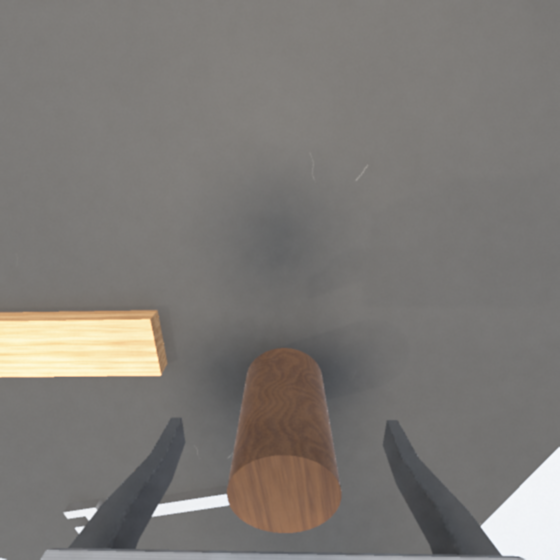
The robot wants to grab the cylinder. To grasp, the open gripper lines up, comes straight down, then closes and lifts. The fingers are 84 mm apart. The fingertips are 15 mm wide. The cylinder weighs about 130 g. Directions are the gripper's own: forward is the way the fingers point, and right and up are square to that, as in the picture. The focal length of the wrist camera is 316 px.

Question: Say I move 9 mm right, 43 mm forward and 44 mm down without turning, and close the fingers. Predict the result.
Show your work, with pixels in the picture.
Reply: Open fingertips: [227, 428] and [368, 430]
Their height above the table: 50 mm
Way in: clear.
The fingers overlap it by 37 mm from their tips.
Width at the pads: 56 mm
Once gripped, the pads press on it head-on.
Weight: about 130 g
Center of mass: [284, 426], 4 mm horizontally from the middle of where it's gripped
The pads can hold that.
Answer: It's held firmly, and lifts cleanly.
